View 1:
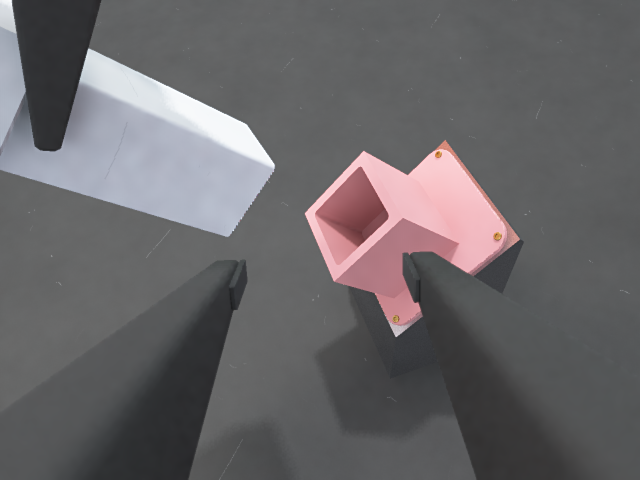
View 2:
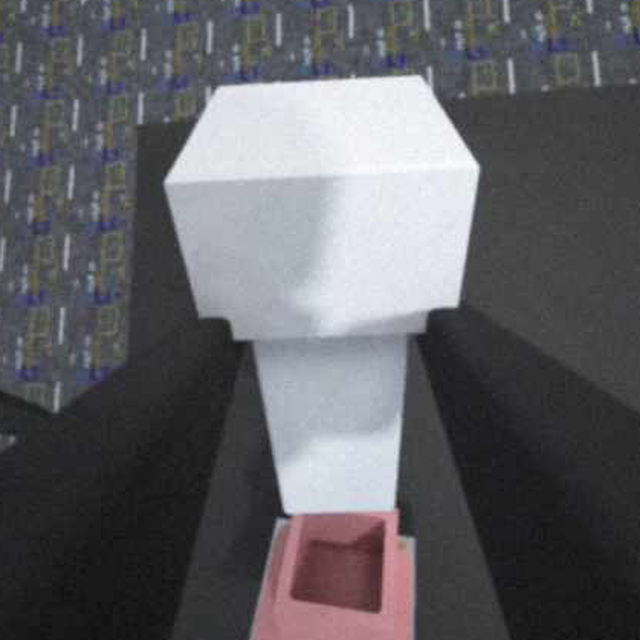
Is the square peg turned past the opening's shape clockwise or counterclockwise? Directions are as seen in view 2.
counterclockwise
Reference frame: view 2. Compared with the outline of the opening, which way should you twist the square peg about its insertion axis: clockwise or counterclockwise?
Twist it clockwise.
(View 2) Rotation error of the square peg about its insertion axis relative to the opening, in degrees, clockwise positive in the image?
-10
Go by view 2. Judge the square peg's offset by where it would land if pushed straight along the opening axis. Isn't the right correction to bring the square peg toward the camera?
Yes
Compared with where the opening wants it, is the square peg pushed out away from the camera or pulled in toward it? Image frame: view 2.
Pushed out
